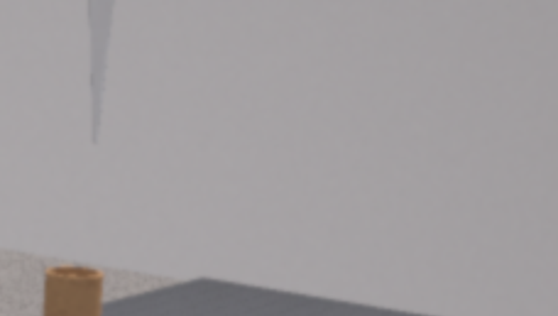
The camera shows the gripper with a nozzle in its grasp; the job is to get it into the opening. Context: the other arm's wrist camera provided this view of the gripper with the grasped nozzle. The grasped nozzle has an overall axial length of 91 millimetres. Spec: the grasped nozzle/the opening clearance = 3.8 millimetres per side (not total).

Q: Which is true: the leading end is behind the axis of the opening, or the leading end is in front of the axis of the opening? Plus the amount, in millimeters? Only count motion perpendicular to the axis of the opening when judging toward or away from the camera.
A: Can't tell exactly from this view: somewhere between 5.0 mm in front and 12.0 mm behind. A closer look or another angle would help.
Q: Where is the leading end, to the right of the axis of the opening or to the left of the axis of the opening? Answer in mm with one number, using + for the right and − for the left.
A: 3.6
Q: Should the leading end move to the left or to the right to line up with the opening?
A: left
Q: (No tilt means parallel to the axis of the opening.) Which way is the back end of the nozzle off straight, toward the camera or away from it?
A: Away from the camera, by 21°.
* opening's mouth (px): (74, 271)
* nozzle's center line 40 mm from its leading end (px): (100, 17)
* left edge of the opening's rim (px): (49, 269)
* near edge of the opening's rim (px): (74, 276)
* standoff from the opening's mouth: 40.2 mm
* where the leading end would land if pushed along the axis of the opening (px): (86, 272)
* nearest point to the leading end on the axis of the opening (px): (82, 142)
